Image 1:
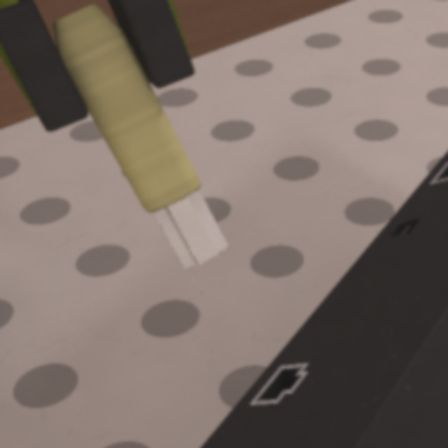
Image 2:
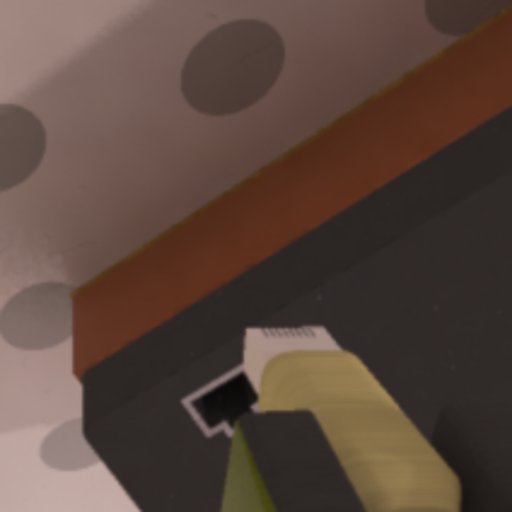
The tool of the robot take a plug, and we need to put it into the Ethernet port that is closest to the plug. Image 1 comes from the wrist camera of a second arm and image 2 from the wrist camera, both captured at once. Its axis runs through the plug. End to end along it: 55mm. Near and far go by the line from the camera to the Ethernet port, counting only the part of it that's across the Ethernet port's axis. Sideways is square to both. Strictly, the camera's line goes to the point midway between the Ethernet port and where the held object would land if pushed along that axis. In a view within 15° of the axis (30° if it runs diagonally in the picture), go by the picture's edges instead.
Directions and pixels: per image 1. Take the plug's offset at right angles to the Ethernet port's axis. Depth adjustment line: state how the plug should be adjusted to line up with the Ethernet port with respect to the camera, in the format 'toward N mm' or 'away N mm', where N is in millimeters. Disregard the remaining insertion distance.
toward 22 mm
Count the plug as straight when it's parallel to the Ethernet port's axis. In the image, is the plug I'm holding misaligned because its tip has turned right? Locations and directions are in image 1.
No
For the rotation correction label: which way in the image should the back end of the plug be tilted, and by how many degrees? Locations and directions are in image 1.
Left, 4.7°
